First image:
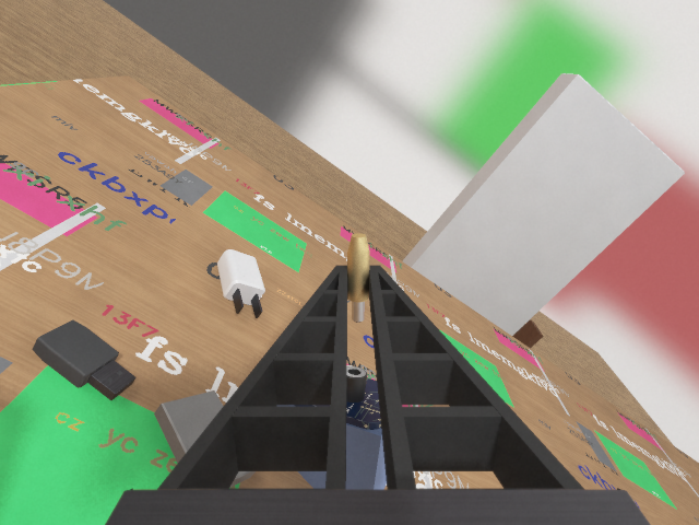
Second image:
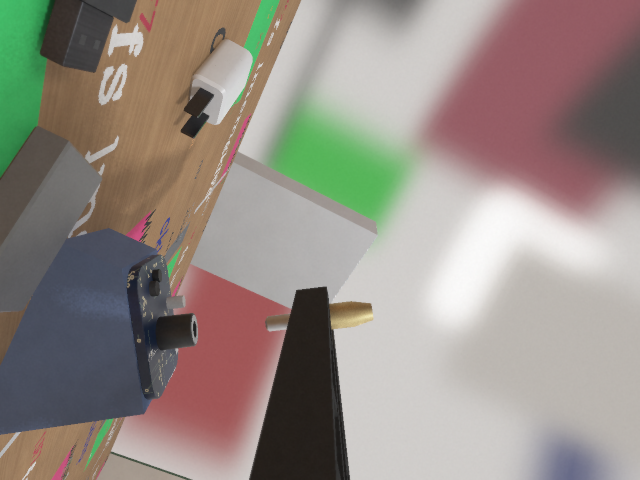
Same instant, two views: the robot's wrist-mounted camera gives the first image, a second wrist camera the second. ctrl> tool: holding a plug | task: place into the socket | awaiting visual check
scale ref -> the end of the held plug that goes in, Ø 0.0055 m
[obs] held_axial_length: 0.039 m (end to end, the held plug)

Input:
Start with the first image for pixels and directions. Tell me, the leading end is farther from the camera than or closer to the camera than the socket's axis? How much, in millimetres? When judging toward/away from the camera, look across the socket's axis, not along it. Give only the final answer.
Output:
3.8 mm closer

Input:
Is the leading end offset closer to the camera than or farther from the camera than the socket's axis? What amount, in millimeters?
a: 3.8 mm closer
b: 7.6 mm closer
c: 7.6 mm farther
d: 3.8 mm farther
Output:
a

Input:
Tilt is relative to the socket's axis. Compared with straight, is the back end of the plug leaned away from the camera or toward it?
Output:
Toward the camera

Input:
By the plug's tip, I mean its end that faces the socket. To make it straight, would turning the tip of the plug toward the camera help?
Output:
Yes

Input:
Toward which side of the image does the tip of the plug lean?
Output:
Right
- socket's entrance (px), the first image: (354, 371)
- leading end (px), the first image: (358, 320)
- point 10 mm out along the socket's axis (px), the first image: (357, 351)
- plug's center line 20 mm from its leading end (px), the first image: (358, 278)
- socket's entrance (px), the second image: (194, 329)
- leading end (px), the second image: (266, 324)
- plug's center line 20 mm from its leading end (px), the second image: (320, 317)
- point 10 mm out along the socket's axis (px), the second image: (222, 325)
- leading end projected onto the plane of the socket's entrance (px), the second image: (192, 333)
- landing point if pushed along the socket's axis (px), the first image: (351, 375)

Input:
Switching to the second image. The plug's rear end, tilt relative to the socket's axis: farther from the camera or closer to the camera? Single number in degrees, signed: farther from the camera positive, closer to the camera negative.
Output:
-10

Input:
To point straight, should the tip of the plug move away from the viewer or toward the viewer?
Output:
toward
